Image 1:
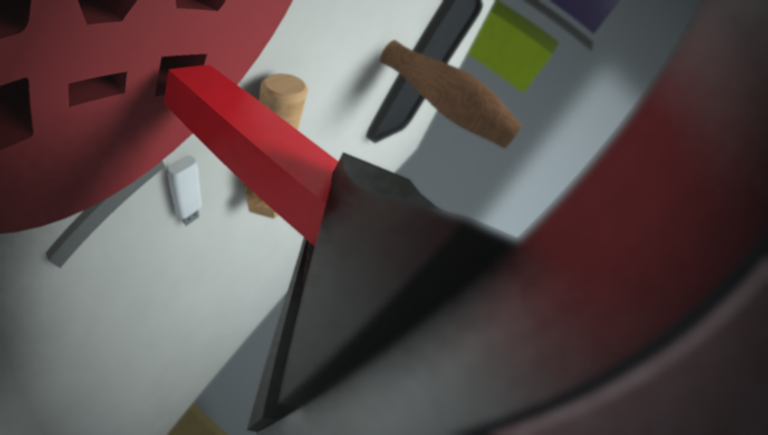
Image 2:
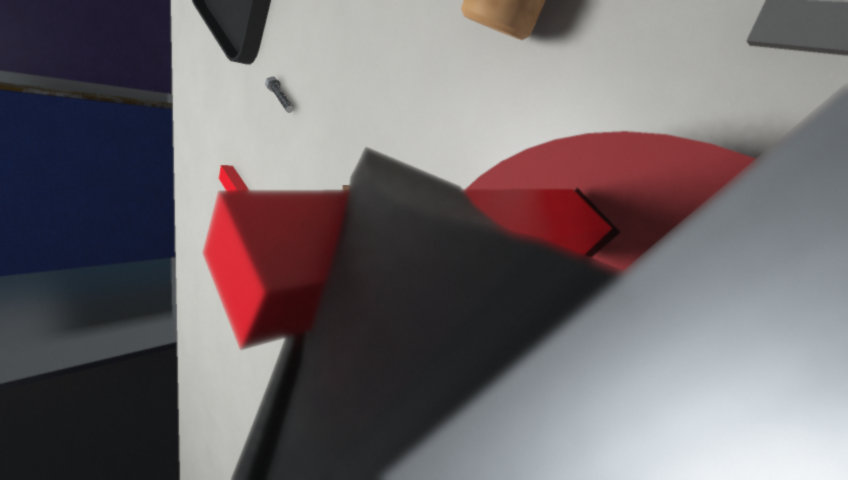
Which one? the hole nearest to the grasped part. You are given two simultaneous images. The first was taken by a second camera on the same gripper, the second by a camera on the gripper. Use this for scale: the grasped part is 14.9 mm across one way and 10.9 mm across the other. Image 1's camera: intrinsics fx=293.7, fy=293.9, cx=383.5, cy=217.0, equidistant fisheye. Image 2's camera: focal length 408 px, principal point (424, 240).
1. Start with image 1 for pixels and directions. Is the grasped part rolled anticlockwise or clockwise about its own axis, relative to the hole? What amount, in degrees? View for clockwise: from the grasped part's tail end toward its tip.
2° anticlockwise
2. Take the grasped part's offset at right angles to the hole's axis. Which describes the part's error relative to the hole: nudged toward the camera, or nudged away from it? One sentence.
It's nudged away from the camera.
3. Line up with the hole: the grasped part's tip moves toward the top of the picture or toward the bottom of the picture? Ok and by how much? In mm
0.9 mm up
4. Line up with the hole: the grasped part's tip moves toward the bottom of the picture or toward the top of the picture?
up
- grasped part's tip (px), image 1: (186, 83)
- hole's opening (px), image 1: (180, 74)
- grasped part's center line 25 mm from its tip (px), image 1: (230, 120)
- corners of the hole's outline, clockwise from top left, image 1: (161, 56), (207, 53), (198, 89), (154, 96)
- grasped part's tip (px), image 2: (577, 222)
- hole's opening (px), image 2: (581, 225)
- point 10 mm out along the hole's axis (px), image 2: (564, 227)
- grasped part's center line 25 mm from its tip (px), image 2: (528, 229)
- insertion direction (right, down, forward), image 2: [0.71, -0.09, 0.70]
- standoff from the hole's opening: 4.5 mm
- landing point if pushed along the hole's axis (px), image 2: (584, 221)
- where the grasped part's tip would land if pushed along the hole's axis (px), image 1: (180, 77)
